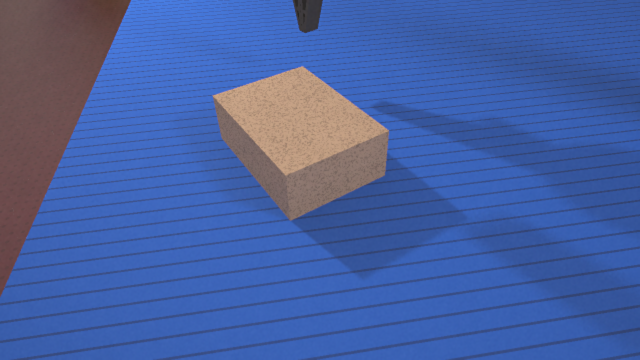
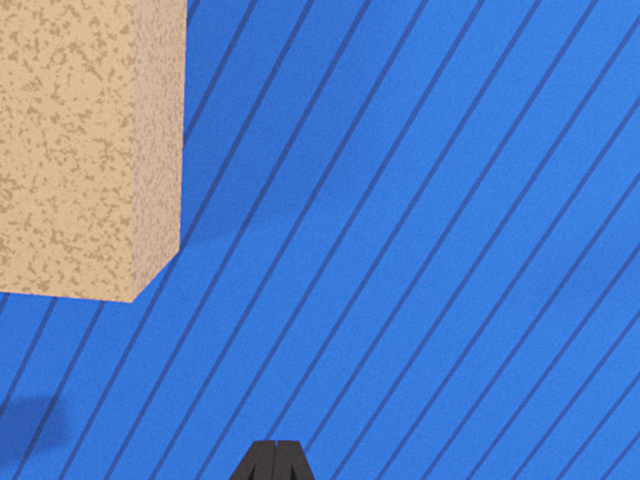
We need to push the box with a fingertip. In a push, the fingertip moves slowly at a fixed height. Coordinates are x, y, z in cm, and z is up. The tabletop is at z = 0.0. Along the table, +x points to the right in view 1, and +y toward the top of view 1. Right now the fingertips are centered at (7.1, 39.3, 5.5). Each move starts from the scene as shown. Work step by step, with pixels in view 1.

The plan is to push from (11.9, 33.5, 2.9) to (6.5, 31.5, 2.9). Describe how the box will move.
Center of mass: (297, 134)
Path: (365, 85) to (300, 99)
Looking along the push, its line passes 3.3 cm right of the center of mass.
Pushing on the right turns it counterclockwise.
Answer: It slides, and turns counterclockwise by about 20° (seen from above).

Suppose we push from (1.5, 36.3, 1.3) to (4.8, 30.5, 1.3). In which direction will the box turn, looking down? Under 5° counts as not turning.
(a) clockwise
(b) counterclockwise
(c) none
Center of mass: (297, 134)
Path: (248, 88) to (280, 123)
The line of the push goes through the center of mass.
That leaves almost no lever to turn it.
Answer: c
